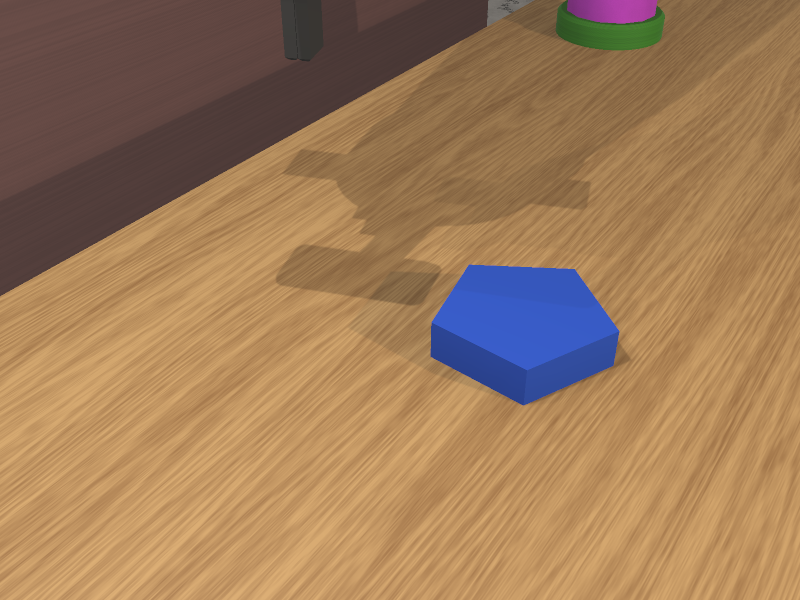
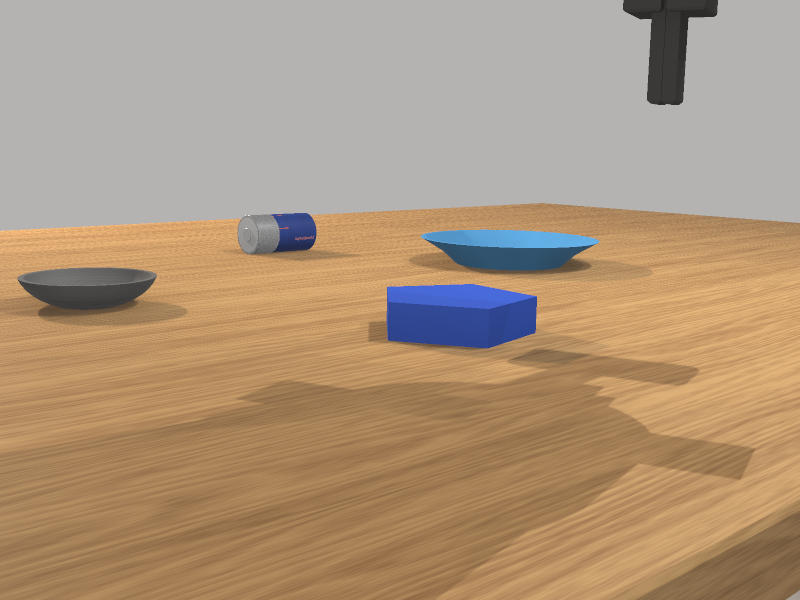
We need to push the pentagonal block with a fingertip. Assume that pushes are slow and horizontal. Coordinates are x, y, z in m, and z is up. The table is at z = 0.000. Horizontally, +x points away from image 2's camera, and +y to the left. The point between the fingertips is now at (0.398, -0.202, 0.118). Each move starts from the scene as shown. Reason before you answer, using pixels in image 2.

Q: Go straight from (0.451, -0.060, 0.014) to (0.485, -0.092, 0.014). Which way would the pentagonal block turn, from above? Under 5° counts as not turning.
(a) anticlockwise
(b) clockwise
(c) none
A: Center of mass: (454, 313)
Path: (344, 311) to (405, 301)
Looking along the push, its line passes 0.025 m left of the center of mass.
Pushing on the left turns it clockwise.
Answer: b

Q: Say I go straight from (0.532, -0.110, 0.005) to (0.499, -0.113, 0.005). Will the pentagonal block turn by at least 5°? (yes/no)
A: Center of mass: (454, 313)
Path: (436, 303) to (445, 313)
Looking along the push, its line passes 0.001 m right of the center of mass.
That leaves almost no lever to turn it.
Answer: no
